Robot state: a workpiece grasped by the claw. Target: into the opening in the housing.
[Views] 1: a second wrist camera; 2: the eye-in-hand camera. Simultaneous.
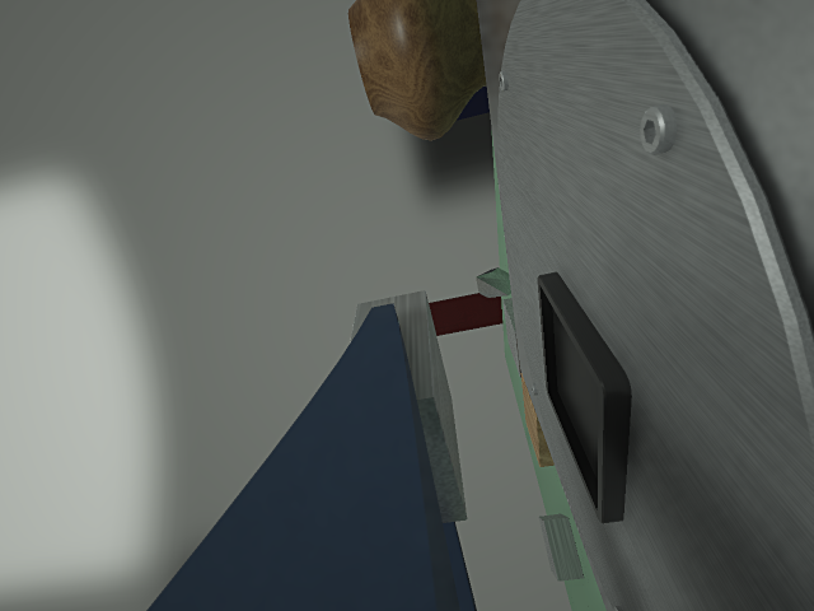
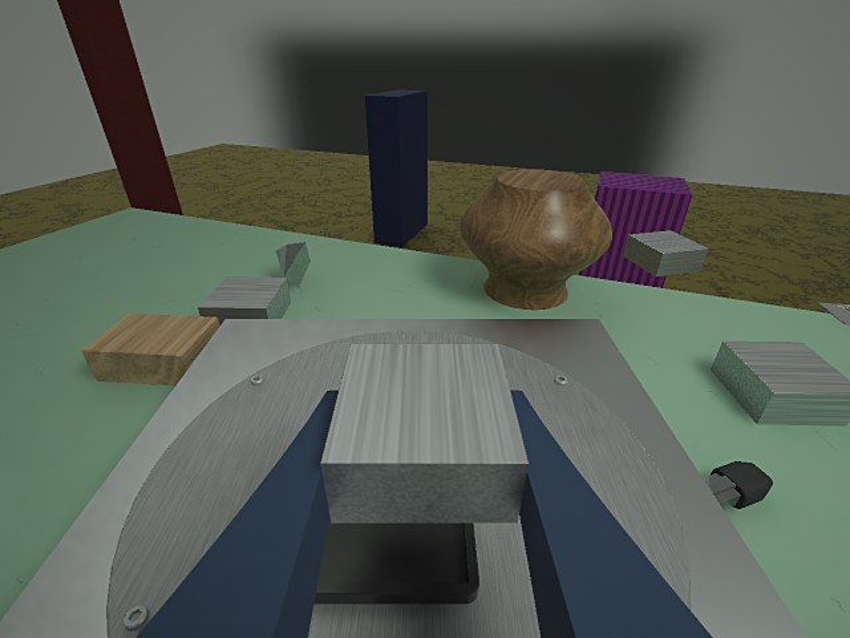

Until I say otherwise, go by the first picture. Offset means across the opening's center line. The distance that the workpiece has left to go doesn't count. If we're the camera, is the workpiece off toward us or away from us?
toward us
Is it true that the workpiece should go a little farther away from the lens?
Yes
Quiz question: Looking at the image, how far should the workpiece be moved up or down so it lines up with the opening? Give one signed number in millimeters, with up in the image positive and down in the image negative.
-3.8 mm
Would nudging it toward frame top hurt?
Yes
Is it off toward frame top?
Yes
